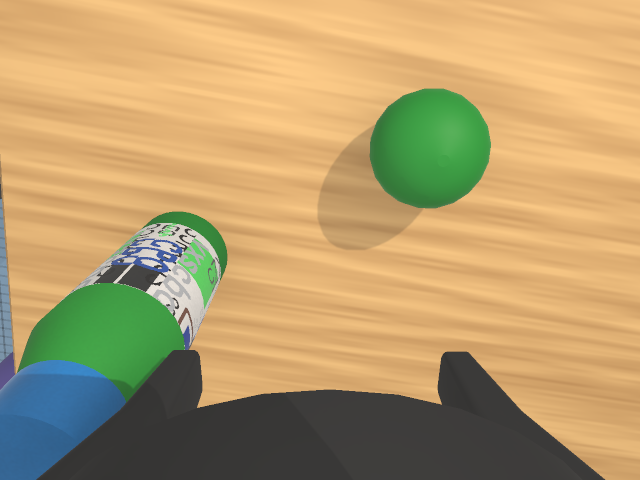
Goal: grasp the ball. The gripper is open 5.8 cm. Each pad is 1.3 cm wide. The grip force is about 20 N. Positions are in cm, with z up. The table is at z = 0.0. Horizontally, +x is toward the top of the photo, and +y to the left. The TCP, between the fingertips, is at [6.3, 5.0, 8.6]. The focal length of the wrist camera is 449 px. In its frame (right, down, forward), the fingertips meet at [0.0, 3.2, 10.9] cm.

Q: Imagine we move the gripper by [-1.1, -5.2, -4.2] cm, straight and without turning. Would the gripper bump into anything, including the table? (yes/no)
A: no

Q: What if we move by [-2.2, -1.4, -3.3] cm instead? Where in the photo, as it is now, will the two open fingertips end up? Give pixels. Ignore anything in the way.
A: [273, 363] and [449, 364]

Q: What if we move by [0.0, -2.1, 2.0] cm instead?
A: [283, 432] and [569, 433]

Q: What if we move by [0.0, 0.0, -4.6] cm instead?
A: [233, 286] and [404, 287]
